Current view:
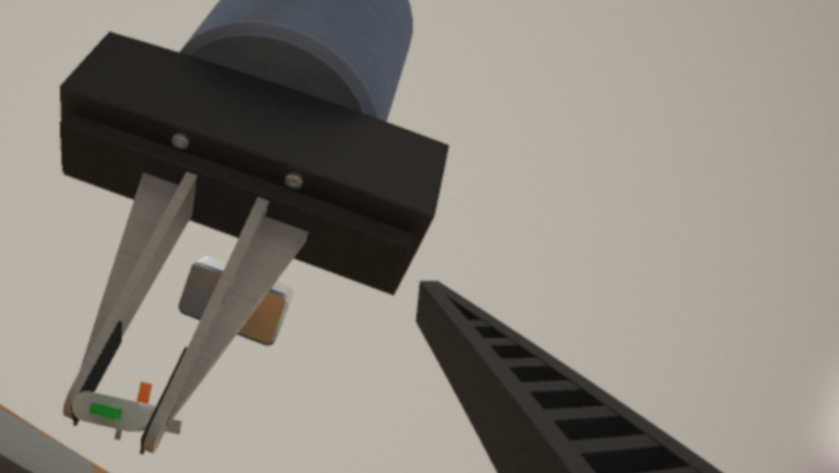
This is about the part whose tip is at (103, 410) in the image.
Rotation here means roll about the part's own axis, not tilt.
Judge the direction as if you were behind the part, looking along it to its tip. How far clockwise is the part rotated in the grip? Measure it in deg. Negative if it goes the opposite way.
9.9
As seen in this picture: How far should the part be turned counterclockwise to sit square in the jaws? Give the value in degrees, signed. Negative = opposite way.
-9.9
